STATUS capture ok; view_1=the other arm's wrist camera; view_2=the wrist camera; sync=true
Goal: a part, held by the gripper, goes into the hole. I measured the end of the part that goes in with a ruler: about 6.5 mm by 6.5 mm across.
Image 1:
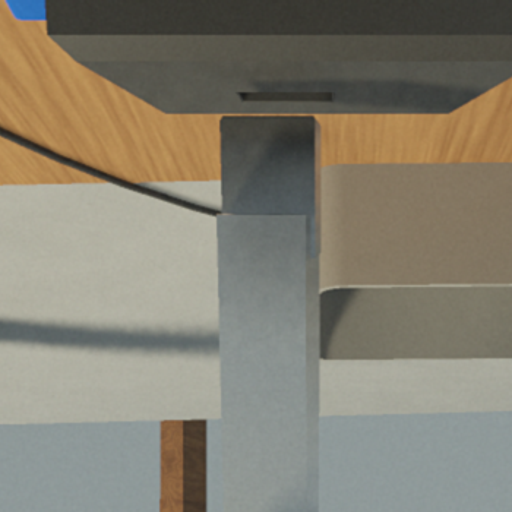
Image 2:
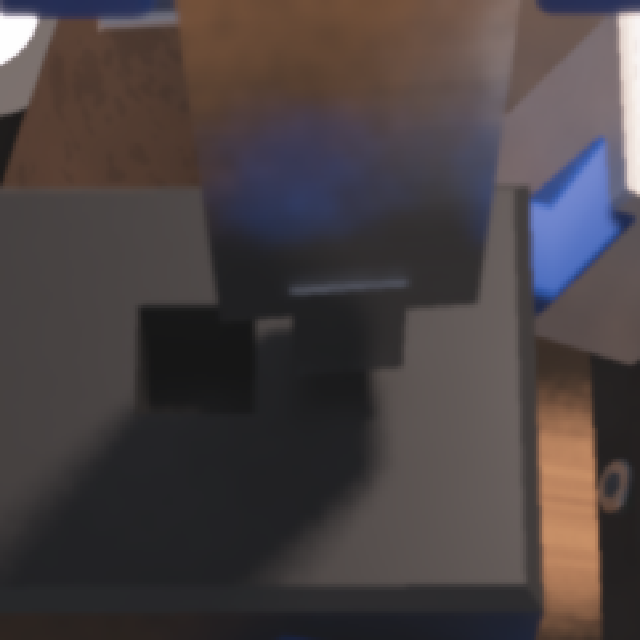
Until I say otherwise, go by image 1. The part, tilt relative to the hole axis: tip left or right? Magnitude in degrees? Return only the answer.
0.0°
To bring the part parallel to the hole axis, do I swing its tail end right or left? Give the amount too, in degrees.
0.0°
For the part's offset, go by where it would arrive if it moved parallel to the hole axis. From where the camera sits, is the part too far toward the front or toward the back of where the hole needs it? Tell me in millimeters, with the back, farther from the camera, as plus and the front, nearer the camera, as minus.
-9.3 mm
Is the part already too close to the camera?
Yes
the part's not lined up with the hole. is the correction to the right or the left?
to the right
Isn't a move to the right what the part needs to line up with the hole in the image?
Yes
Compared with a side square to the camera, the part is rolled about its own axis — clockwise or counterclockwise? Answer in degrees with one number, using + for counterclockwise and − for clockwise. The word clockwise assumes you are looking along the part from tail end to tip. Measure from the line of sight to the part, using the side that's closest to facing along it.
6.3
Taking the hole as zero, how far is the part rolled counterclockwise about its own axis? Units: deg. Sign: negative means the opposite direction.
4.2
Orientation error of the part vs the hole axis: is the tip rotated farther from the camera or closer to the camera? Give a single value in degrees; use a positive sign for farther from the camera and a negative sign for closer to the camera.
0.0
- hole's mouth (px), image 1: (287, 97)
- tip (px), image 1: (272, 119)
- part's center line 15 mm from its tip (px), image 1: (274, 331)
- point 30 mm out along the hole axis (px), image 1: (289, 460)
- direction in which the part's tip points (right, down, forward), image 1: [0.00, -0.97, -0.26]
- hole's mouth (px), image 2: (195, 359)
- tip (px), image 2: (345, 326)
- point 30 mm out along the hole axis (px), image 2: (136, 22)
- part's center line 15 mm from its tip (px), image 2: (344, 176)
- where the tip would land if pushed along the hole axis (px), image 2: (345, 346)
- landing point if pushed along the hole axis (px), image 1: (272, 83)
